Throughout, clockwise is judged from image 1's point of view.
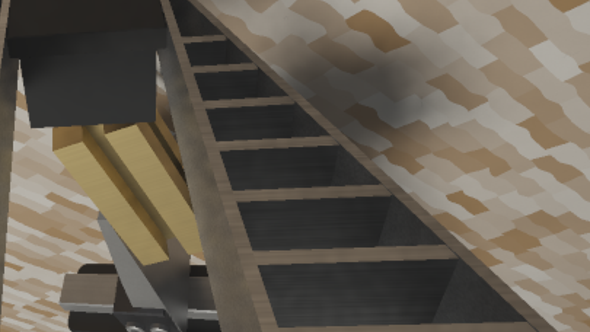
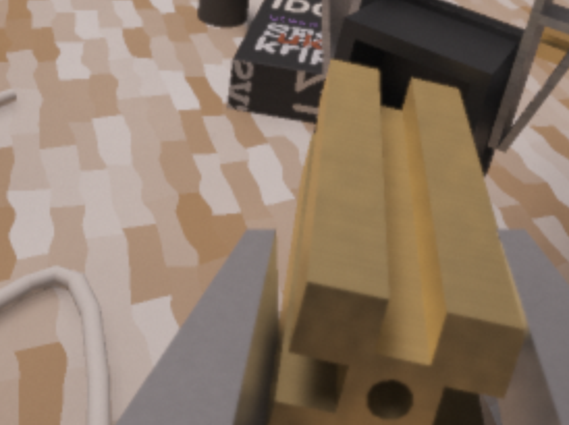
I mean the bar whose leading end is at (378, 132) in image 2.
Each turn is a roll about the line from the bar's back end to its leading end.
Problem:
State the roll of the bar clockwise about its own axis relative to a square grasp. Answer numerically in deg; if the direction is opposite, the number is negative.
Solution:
-14
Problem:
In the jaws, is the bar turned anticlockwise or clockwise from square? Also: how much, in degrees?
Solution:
anticlockwise, 14°
